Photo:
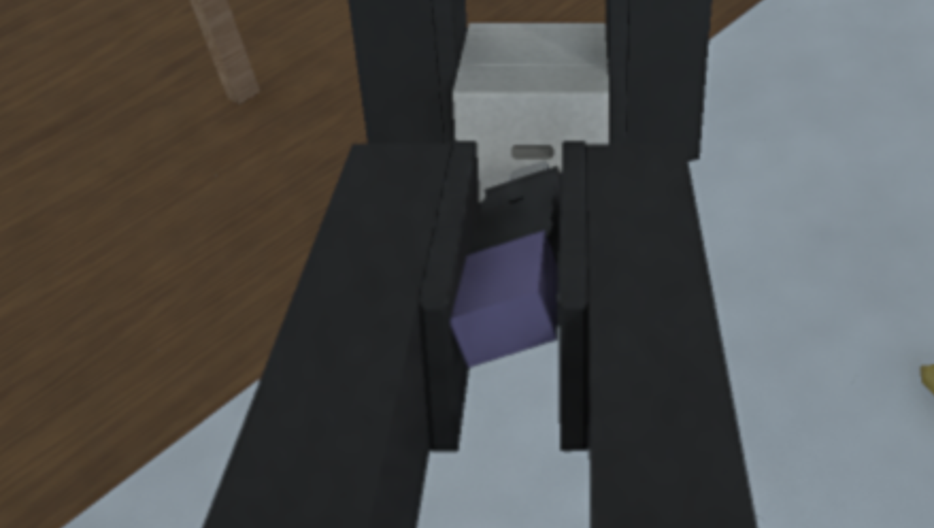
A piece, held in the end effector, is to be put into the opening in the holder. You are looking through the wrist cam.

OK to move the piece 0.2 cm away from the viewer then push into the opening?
No. Tilt the piece's tail end 10° away from the viewer, pivoting on its leading end. Twist it 19° clockwise, as seen from its tail end. Then make that move, and slide it straight in.

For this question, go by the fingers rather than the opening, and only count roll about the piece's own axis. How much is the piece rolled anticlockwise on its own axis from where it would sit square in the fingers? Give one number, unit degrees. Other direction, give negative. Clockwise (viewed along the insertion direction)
+19

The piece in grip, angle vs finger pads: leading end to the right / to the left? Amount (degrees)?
Right, 1°
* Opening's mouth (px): (532, 152)
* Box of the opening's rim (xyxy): [510, 144, 554, 159]
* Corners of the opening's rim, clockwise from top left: (510, 144), (553, 144), (554, 159), (511, 159)
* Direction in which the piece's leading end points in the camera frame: [-0.01, -0.31, 0.95]
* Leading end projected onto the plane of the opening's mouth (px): (532, 140)
